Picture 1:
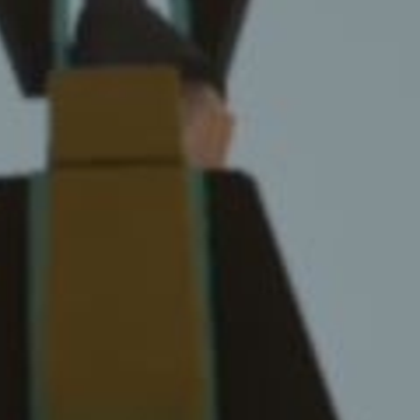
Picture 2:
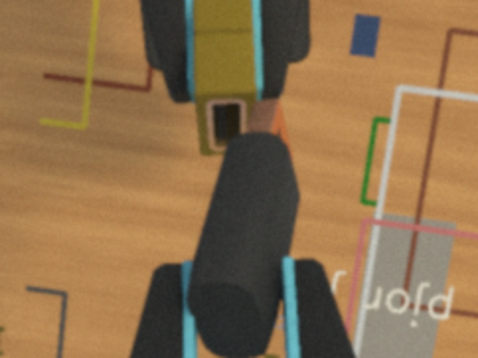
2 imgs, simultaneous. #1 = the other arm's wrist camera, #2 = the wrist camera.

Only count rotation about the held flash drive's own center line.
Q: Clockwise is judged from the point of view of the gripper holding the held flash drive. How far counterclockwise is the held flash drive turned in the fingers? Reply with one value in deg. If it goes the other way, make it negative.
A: 13
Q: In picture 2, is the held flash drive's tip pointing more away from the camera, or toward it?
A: away
